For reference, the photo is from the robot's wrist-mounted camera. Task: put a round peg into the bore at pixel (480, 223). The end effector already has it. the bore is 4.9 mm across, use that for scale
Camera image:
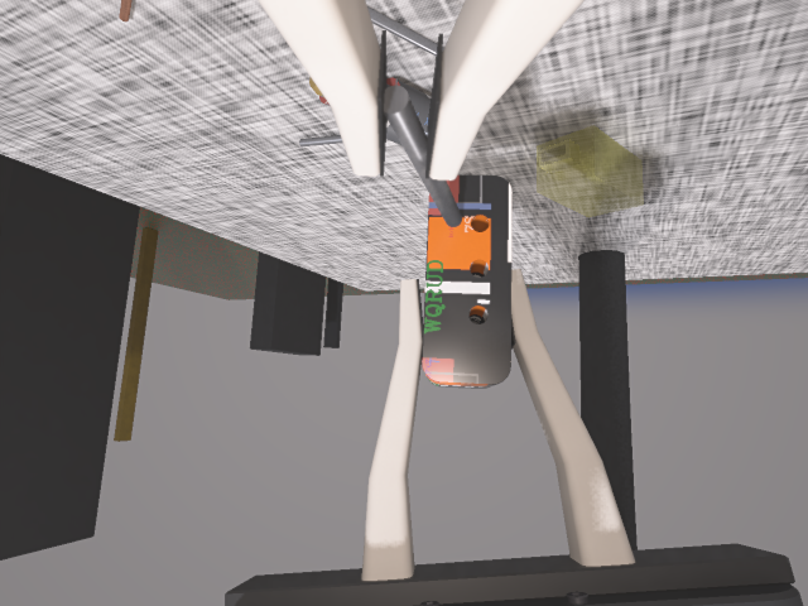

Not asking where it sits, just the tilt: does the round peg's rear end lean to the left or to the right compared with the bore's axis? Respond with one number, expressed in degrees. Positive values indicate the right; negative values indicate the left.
-9
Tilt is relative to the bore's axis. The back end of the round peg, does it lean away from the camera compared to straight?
No
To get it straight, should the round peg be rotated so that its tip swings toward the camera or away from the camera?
Toward the camera
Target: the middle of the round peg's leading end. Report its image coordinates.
[453, 219]
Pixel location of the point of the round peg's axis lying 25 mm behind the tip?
[437, 186]
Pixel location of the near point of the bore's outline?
[479, 232]
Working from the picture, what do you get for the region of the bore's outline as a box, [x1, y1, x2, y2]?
[470, 214, 489, 232]
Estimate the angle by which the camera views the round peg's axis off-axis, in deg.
19 degrees
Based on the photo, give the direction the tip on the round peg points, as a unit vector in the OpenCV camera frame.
[0.25, 0.15, 0.96]
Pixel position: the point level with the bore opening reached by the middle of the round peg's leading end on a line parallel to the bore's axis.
[453, 220]
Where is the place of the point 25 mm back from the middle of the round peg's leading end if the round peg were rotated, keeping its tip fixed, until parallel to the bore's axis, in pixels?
[456, 178]
